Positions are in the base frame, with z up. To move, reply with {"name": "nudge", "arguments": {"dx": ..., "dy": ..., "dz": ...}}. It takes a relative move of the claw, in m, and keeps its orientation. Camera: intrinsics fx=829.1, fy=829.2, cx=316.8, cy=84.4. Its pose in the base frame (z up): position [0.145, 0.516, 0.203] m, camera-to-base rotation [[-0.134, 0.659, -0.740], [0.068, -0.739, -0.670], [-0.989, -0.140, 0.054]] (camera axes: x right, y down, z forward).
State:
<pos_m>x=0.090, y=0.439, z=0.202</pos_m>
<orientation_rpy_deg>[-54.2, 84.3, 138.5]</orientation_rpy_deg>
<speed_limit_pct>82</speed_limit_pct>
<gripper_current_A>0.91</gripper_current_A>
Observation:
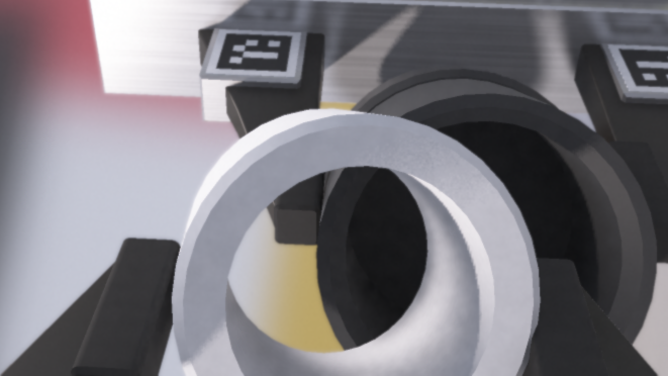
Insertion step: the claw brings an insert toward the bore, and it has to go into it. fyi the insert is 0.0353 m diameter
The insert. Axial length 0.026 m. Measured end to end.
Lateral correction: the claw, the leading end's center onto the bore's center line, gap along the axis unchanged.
{"name": "nudge", "arguments": {"dx": -0.001, "dy": 0.000, "dz": -0.020}}
